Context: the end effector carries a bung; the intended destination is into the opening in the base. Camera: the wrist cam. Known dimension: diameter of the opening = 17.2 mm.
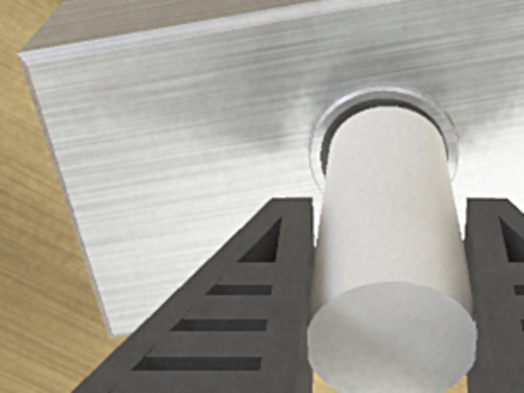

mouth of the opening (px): (384, 157)
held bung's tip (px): (387, 154)
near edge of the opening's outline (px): (382, 98)
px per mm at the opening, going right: 7.5
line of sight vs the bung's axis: 37.1 deg
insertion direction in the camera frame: [0.00, -0.35, 0.94]
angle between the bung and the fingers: 2.2 deg
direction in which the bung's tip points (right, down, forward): [0.00, -0.51, 0.86]
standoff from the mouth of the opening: 0.0062 m
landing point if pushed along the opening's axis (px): (386, 133)
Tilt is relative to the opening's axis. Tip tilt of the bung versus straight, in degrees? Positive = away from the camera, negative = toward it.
-10.6°
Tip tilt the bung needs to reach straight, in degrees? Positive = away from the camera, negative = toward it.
+10.6°
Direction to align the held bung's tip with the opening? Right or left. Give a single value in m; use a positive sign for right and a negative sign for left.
-0.0004
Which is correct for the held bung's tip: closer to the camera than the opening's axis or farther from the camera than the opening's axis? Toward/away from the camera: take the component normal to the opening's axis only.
closer
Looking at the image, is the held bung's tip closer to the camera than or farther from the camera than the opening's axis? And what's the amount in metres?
0.0035 m closer
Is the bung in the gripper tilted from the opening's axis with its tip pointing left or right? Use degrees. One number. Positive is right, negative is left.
0.4
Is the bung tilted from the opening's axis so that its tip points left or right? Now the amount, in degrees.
0.4 deg right
